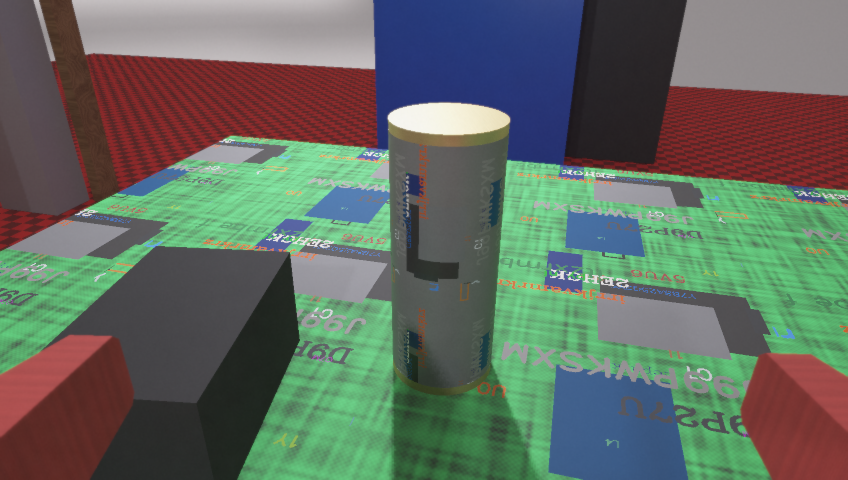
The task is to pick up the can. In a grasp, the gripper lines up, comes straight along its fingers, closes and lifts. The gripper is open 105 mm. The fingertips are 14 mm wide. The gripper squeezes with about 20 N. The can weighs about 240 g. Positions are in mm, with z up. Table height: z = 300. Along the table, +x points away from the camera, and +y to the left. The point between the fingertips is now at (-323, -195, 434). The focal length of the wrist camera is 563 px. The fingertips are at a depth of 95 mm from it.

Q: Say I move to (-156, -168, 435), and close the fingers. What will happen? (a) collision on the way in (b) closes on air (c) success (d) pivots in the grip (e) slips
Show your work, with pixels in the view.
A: Open fingertips: (245, 113) and (486, 117)
Their height above the table: 135 mm
Way in: a finger hits the can at (490, 131).
Answer: a

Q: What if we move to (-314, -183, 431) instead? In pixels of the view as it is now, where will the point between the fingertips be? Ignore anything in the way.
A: (368, 351)
